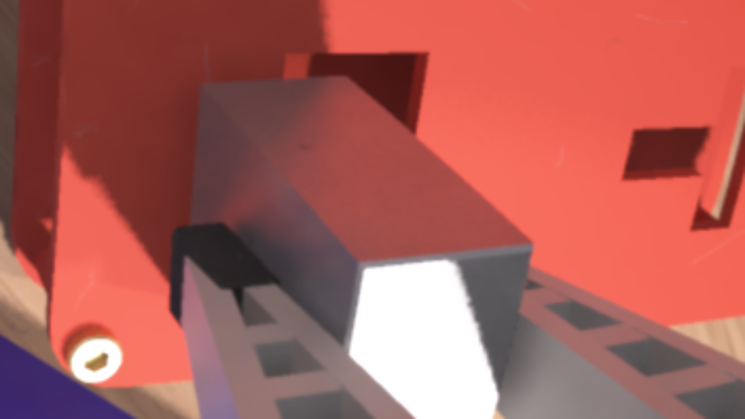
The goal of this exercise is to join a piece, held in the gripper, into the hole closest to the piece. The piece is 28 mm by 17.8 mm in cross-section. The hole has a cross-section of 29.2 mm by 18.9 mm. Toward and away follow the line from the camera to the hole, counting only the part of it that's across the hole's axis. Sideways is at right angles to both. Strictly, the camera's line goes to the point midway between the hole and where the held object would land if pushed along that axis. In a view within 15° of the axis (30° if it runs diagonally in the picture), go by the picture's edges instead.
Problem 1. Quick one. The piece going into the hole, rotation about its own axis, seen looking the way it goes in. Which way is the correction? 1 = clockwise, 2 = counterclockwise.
1
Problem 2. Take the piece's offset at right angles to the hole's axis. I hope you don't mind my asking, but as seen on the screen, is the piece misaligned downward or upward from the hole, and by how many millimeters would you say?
Downward, 8.9 mm
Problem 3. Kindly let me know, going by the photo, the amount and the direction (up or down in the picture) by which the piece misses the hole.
Down, 8.9 mm
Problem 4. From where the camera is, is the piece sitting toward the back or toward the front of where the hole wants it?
front
